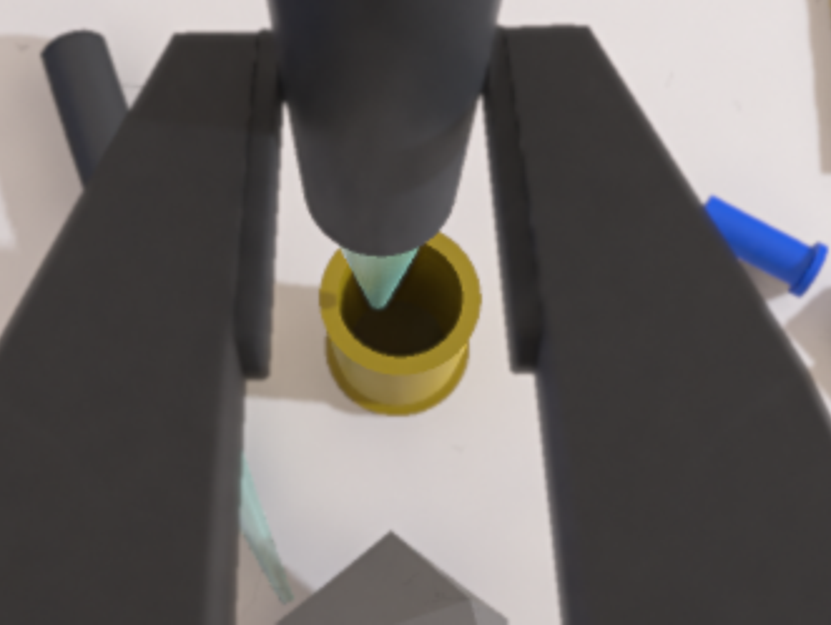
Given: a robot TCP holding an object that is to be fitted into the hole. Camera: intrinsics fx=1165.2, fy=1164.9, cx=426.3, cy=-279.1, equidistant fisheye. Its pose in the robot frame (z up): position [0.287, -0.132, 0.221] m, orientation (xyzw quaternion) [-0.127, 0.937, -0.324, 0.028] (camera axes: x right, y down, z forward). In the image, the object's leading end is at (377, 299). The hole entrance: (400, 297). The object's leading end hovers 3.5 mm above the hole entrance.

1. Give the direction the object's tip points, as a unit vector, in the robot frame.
[0.00, 0.03, -1.00]
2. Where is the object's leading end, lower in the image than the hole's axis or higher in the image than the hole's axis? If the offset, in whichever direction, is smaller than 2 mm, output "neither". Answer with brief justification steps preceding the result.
Tip at (377, 299), hole at (400, 297)
Gap along the axis ≈ 3.5 mm
Pushed straight in, it lands at (378, 304)
Its miss has a component of 7.0 px down in the image
Scale that way ≈ 7.02 px/mm
Offset = 7.0 / 7.02 = 1.0 mm
Final answer: neither
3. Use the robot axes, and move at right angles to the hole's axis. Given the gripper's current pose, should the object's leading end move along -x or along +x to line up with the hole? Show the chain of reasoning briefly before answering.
Move right ≈ 3.0 mm, along [-0.97, -0.26, 0.00]
Move down in the image ≈ -1.0 mm, along [-0.26, 0.97, 0.00]
x: 3.0 × -0.97 + -1.0 × -0.26 = -2.7 mm
Final answer: -x
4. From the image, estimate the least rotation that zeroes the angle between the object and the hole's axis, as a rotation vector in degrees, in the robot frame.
[-2, 0, 0]
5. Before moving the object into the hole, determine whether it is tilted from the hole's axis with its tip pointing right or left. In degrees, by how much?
1° left
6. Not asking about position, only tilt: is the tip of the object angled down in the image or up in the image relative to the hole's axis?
Down
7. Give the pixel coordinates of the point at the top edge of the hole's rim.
(400, 238)
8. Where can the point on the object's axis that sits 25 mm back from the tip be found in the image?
(378, 259)
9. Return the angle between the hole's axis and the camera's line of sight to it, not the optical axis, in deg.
10
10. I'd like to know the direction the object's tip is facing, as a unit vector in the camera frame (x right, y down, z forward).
[-0.04, 0.63, 0.77]
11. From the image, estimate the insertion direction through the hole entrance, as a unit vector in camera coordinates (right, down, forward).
[-0.03, 0.61, 0.79]
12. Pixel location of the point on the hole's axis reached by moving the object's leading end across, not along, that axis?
(400, 293)
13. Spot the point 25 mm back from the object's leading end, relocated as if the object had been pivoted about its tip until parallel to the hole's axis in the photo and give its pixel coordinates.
(376, 264)
